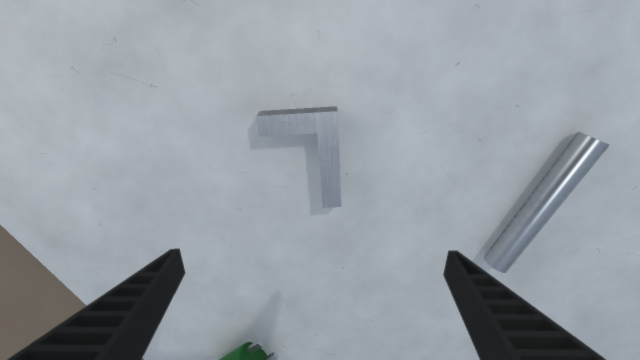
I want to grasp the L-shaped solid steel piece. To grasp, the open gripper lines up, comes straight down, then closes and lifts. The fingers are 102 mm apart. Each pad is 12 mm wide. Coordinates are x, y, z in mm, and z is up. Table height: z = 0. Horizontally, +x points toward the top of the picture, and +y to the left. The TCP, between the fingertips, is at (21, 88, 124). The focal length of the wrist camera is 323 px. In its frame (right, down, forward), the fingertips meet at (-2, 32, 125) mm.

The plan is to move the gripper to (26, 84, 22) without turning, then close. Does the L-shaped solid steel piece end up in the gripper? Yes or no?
No

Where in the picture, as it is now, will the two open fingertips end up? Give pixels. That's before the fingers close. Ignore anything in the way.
(247, 154) and (401, 154)
